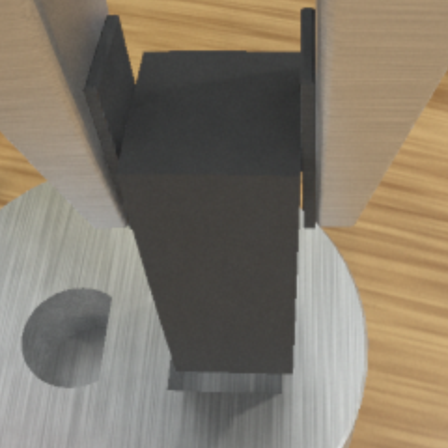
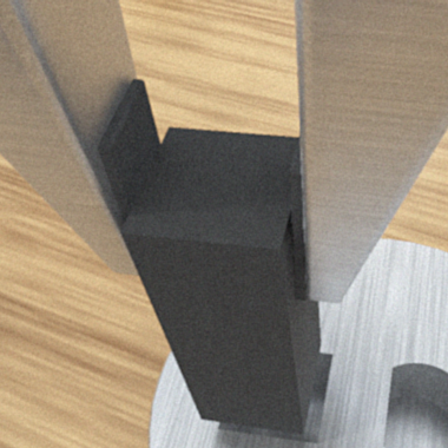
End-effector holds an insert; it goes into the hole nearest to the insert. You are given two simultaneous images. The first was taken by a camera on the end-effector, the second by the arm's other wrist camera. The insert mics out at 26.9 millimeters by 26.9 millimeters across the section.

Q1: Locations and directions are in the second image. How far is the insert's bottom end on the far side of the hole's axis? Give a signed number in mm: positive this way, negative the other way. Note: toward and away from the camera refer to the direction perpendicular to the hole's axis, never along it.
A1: -0.2

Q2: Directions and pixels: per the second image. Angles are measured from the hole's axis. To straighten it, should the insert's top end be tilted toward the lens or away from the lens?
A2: Toward the lens, 2 degrees.

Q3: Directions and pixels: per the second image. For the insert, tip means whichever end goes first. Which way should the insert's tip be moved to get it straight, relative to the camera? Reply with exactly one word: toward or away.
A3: away

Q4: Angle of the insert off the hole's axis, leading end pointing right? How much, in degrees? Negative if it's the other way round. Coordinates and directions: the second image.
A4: -1

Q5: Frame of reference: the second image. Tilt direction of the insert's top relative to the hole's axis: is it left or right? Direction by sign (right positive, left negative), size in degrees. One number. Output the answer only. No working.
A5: +1

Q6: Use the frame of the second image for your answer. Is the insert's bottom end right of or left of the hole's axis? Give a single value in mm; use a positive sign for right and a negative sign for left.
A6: -3.1

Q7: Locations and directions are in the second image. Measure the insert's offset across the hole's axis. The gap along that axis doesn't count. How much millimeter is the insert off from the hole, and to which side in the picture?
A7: 3.1 mm to the left
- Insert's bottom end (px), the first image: (237, 320)
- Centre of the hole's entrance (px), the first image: (227, 341)
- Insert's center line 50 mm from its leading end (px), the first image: (223, 190)
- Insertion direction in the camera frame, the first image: [-0.03, 0.56, 0.83]
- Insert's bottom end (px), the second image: (263, 380)
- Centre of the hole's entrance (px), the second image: (277, 390)
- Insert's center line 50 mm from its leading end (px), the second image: (236, 260)
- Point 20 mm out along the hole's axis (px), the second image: (269, 355)
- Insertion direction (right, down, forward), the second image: [0.06, 0.54, 0.84]
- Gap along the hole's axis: 7.9 mm
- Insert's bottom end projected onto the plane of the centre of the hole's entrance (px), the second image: (266, 393)
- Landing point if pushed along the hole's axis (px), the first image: (238, 336)
